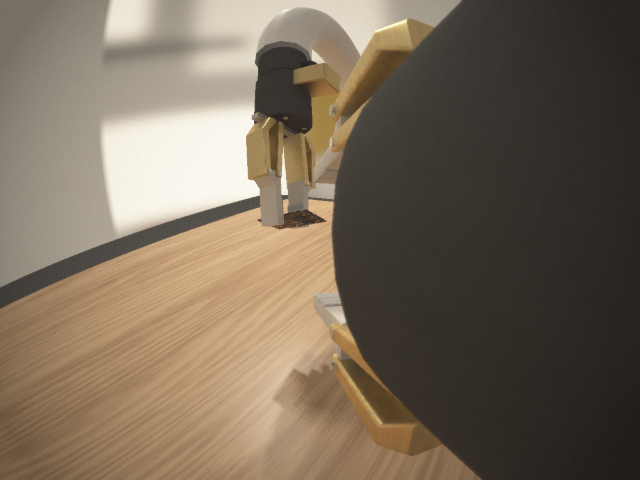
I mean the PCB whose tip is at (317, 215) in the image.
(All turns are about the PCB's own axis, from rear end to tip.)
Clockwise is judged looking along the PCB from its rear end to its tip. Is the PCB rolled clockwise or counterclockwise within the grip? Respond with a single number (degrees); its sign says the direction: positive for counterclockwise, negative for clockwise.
+13
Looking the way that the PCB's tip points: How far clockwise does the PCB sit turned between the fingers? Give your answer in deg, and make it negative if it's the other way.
-13
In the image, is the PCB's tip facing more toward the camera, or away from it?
toward
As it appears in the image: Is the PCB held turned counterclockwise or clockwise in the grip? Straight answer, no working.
clockwise
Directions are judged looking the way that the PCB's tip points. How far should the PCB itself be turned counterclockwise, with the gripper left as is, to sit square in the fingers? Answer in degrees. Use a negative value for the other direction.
-13
